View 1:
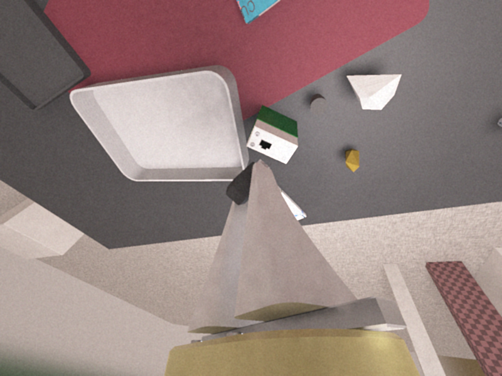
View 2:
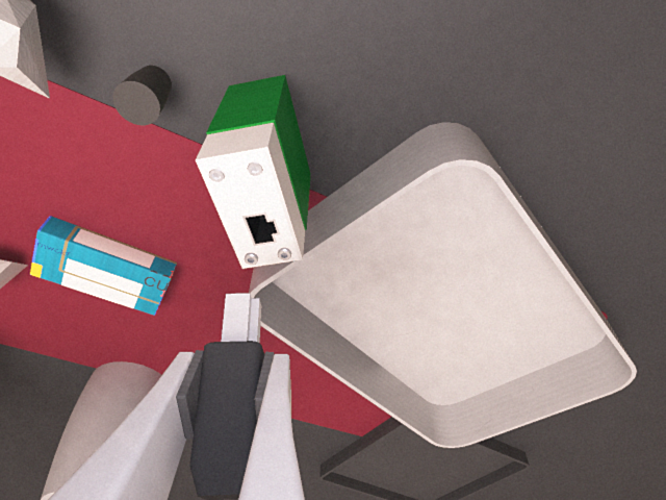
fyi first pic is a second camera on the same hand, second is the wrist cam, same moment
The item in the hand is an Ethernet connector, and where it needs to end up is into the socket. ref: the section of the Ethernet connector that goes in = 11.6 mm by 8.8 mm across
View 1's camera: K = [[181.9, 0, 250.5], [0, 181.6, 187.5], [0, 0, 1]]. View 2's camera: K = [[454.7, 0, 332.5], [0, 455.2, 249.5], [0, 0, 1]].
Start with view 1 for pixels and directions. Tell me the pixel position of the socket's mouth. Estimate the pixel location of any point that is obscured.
[265, 144]

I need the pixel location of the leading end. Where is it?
[263, 165]

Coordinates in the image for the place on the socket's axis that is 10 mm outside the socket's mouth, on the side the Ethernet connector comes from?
[264, 149]

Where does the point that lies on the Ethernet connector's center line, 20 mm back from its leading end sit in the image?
[253, 176]

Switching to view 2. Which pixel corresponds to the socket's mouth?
[259, 229]

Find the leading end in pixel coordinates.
[241, 302]

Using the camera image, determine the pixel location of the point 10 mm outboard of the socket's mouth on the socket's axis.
[256, 247]

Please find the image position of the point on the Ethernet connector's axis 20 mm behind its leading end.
[235, 370]

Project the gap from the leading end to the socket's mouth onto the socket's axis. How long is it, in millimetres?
37.1 mm

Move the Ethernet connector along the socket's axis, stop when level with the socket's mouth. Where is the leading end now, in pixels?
[257, 224]

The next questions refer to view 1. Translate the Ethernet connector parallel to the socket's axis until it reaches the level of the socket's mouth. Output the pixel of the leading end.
[267, 145]

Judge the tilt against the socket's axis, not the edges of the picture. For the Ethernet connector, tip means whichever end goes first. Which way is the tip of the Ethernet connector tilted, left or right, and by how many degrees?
Right, 17 degrees

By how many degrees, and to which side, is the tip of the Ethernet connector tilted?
17° to the right

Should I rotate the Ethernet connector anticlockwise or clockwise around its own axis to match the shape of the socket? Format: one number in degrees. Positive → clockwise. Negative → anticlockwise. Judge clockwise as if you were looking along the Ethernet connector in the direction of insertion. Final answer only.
-11

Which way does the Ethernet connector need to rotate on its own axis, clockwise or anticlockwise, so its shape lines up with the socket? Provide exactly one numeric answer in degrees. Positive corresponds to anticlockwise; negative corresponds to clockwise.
11

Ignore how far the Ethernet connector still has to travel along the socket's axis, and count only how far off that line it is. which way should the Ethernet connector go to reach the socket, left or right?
left

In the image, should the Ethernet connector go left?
Yes

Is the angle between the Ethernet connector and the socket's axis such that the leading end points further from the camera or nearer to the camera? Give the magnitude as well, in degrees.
further, 5°

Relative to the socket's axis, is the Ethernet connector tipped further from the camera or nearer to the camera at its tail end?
nearer

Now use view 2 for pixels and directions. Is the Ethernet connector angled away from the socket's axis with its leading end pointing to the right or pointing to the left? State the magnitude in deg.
left, 7°

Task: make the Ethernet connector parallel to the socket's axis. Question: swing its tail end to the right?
no
